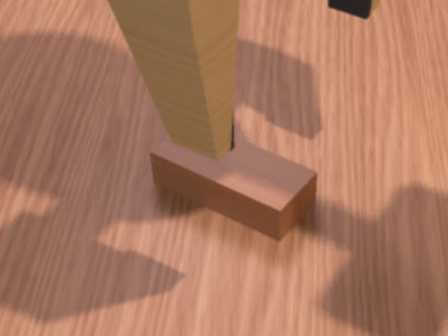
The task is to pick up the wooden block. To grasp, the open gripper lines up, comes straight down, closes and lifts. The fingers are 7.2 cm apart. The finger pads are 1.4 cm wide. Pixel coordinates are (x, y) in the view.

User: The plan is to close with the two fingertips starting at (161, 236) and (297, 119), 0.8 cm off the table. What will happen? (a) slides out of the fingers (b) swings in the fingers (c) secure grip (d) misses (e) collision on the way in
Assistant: c
